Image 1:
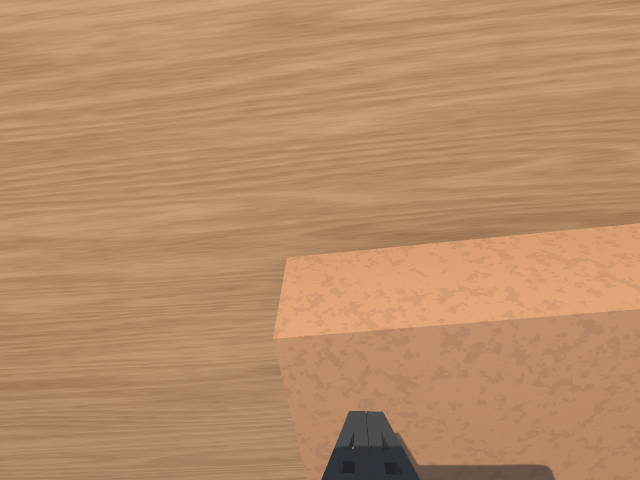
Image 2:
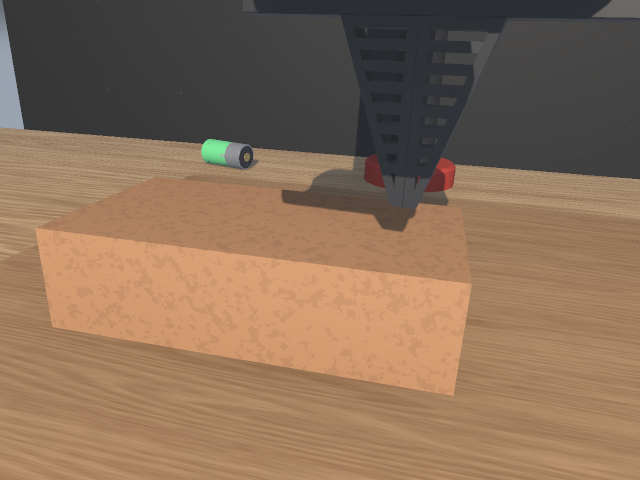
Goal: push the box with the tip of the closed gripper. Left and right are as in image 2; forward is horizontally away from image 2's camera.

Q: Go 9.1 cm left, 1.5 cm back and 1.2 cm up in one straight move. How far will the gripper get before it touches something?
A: All the way
